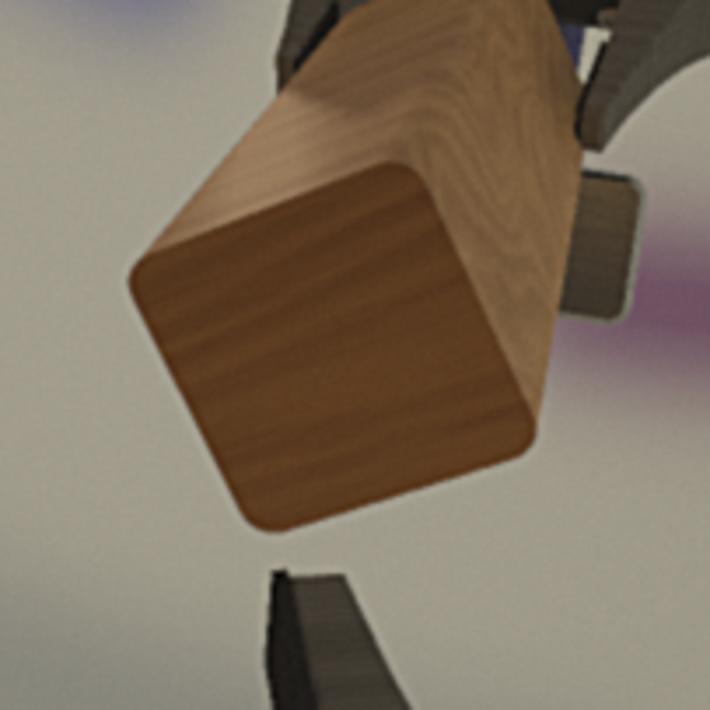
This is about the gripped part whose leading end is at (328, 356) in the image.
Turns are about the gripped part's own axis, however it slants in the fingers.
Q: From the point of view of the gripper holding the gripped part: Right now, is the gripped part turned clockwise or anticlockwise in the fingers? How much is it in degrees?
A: Clockwise, 30°

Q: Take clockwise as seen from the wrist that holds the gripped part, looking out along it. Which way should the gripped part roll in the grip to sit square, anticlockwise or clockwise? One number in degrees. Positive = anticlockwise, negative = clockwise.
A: 30
